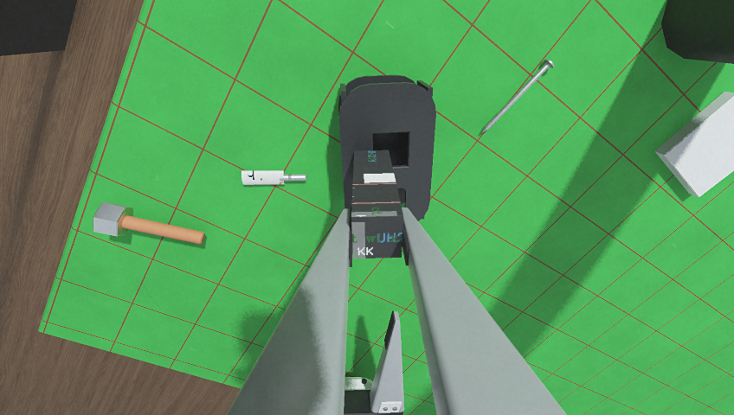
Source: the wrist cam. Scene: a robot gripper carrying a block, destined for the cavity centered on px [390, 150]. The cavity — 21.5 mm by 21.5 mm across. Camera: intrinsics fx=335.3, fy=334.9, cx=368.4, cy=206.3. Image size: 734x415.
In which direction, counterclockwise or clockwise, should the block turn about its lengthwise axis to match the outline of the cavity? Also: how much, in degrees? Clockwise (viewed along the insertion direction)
counterclockwise, 1°

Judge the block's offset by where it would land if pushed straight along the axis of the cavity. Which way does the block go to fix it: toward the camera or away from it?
Toward the camera, 4.6 mm.

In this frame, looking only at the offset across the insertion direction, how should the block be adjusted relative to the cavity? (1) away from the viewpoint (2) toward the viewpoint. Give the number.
2

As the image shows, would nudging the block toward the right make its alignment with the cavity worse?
No

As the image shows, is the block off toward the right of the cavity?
No

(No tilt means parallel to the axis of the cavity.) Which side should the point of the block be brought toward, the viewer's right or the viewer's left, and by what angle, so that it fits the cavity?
The viewer's left, 4°

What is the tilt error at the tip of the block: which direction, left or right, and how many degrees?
Right, 4°
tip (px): (371, 166)
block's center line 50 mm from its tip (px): (374, 205)
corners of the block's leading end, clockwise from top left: (354, 150), (388, 150), (388, 181), (355, 182)
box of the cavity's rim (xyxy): [372, 132, 409, 168]
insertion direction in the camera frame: [-0.09, -0.47, 0.88]
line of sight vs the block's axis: 22°
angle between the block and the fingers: 0°
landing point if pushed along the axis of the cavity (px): (371, 165)
